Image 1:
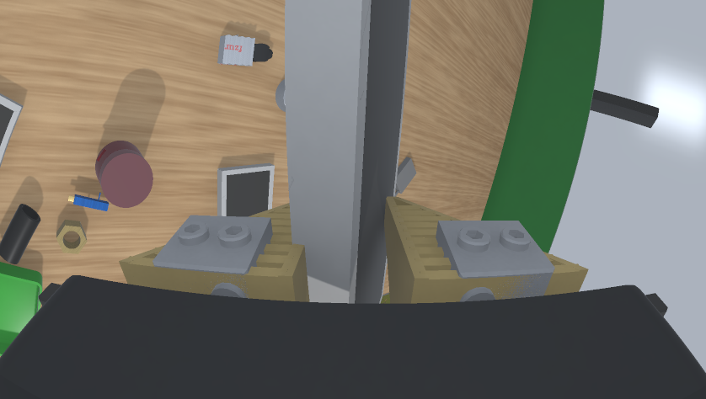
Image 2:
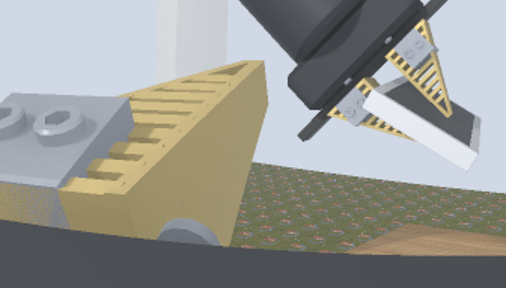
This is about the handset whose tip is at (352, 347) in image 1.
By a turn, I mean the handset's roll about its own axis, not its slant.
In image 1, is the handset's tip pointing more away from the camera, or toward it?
away
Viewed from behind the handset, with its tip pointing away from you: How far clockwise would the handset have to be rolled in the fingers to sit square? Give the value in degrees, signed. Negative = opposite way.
-14
